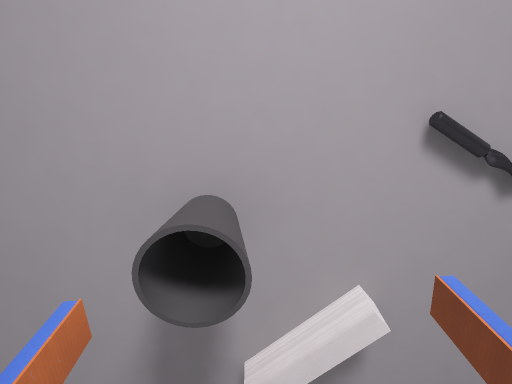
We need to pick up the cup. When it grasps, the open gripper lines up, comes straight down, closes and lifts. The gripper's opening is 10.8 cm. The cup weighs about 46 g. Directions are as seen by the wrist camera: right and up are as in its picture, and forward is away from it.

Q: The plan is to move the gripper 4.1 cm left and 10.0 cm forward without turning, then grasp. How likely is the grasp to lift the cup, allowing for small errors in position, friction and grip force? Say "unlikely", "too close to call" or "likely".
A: likely

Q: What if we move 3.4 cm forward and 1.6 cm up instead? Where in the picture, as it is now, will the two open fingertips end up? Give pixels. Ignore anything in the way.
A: (130, 248) and (387, 231)

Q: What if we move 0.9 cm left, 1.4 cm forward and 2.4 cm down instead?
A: (81, 370) and (384, 349)

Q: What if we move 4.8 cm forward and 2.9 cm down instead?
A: (142, 338) and (374, 323)
